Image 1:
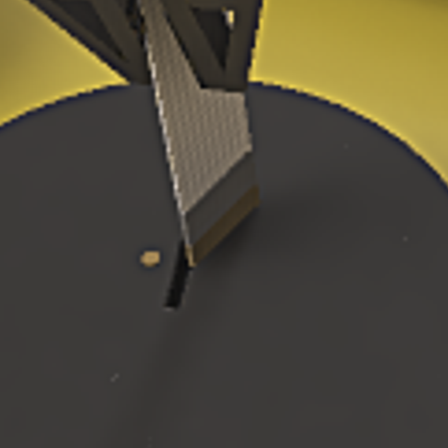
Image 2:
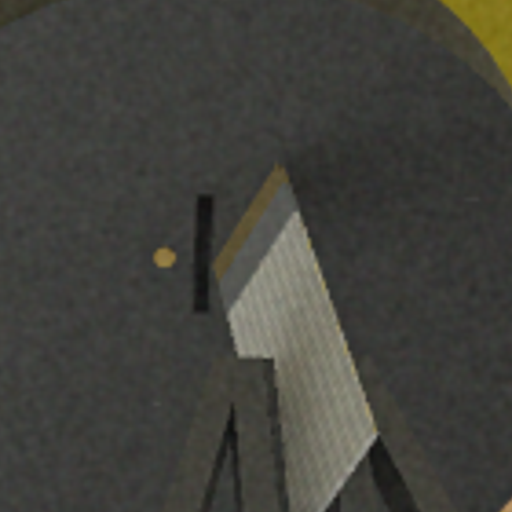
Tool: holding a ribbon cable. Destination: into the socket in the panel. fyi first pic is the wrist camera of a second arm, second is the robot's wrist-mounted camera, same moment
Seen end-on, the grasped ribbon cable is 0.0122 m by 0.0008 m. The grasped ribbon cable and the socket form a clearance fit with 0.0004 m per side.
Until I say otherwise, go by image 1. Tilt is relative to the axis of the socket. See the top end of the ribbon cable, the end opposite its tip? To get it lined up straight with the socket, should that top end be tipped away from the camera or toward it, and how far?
Away from the camera, 2 degrees.

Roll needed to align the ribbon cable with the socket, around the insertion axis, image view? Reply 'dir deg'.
ccw 28

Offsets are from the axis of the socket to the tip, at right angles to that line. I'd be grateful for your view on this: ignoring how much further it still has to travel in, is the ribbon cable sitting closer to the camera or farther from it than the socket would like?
farther

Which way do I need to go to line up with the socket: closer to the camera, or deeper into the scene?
Closer to the camera.

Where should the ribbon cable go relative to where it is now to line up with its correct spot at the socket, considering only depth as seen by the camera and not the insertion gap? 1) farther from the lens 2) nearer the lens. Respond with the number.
2

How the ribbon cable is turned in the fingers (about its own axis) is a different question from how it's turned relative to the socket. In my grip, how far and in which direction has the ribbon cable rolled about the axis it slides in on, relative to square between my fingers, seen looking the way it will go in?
28° clockwise

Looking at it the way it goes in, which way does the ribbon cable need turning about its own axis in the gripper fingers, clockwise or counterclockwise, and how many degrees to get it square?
28° counterclockwise

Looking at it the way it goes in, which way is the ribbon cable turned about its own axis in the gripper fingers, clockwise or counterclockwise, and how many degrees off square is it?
28° clockwise

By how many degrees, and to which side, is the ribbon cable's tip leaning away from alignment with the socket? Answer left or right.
3 degrees, left

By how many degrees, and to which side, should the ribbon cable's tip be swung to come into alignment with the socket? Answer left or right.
3 degrees, right

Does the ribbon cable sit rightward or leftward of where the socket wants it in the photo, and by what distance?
Rightward, 5.6 mm
